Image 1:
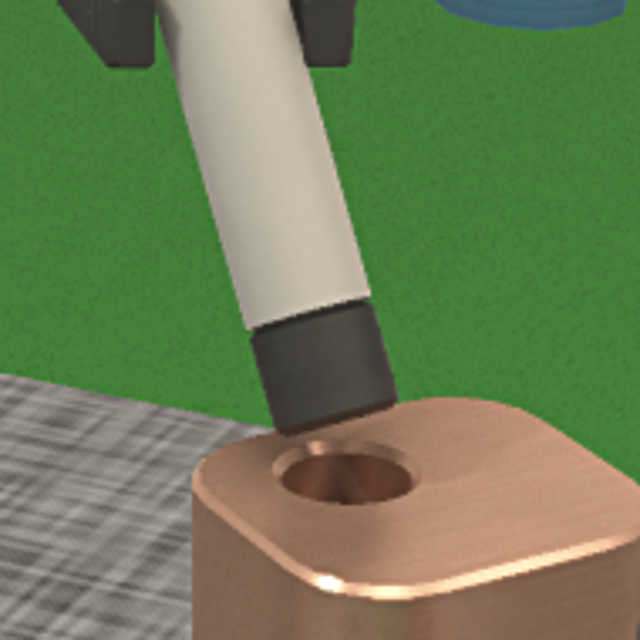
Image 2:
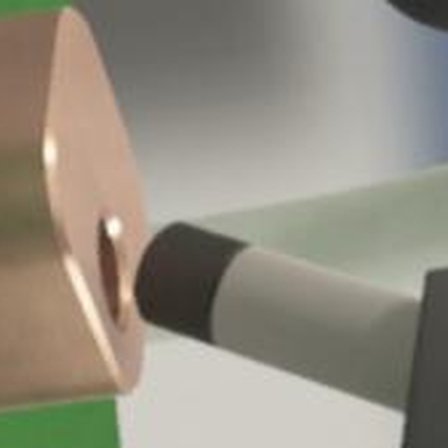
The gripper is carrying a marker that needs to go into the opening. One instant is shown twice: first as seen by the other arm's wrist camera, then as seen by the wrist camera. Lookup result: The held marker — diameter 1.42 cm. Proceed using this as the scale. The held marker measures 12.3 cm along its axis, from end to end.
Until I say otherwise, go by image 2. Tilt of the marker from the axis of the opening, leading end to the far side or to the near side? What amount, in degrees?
far side, 20°
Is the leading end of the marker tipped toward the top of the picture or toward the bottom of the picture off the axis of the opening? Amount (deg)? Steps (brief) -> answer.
Leading end at x=160, y=271
30 mm back along its center line: x=363, y=339
If it were straight, that would be at x=388, y=241
The difference has a component of 92.2 px toward the bottom of the picture
At about 7.87 px/mm, that's 92.2 / 7.87 = 11.7 mm
Its back end leans asin(11.7 / 30) = 23° that way, so its leading end points toward the top of the picture
Answer: up, 23°
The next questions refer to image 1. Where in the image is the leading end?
x=339, y=422
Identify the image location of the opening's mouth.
x=347, y=471
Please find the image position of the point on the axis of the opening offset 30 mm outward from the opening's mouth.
x=355, y=215
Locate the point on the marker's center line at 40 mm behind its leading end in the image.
x=239, y=66
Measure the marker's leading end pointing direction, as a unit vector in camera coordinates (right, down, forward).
[0.27, 0.96, 0.09]
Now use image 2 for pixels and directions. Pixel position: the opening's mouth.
x=114, y=269
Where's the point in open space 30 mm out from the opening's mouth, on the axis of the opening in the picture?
x=342, y=239
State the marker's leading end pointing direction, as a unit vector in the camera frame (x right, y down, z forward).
[-0.88, -0.29, 0.37]
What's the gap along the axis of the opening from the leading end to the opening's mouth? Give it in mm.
5.9 mm
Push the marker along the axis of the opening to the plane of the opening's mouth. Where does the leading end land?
x=116, y=276
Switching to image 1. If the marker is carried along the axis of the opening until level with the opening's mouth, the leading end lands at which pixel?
x=338, y=471
